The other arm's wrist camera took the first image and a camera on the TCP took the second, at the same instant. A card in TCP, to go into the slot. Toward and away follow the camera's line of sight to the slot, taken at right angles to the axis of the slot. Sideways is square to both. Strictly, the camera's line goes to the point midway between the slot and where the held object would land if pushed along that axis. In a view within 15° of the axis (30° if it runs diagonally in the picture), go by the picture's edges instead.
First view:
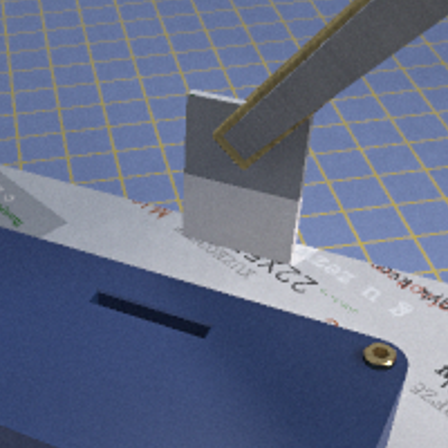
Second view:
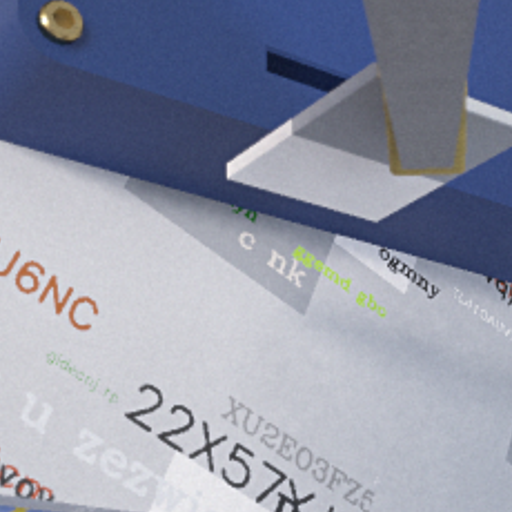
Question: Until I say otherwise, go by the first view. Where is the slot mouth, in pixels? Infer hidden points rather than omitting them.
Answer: (148, 312)
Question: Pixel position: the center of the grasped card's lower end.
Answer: (236, 248)
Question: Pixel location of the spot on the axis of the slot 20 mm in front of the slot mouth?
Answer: (145, 231)
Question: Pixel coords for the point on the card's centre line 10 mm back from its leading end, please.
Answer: (240, 206)
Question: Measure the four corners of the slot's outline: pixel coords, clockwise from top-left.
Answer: (96, 289), (210, 325), (203, 336), (88, 299)
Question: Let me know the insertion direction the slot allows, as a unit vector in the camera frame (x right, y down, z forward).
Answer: [0.05, 0.68, 0.73]
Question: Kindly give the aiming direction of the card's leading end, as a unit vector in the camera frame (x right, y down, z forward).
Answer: [0.03, 0.72, 0.69]
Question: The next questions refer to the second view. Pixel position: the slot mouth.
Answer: (341, 84)
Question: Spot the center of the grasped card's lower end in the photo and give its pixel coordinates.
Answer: (303, 194)
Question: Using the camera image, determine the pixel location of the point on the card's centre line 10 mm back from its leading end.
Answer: (347, 167)
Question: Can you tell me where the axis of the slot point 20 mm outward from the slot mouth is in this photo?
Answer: (426, 18)
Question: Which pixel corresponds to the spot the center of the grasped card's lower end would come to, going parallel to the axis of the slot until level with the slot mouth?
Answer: (290, 203)
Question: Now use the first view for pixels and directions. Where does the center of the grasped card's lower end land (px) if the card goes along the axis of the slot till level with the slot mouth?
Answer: (235, 259)
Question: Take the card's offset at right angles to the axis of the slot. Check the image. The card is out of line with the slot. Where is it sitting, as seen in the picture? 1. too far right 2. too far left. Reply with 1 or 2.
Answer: 1
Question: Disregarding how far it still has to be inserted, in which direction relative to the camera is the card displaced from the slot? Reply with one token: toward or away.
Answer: away
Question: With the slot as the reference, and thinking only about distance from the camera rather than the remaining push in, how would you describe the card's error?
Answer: Further from the camera than the target
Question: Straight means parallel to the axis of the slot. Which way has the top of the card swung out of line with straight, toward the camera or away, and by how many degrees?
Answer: Away from the camera, 3.1°
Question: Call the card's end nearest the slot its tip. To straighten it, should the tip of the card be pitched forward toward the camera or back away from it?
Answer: The tip should be pitched back away from the camera.
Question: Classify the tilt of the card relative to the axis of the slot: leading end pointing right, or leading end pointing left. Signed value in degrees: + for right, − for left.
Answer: -1.3
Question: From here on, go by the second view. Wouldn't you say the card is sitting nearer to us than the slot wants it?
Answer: Yes
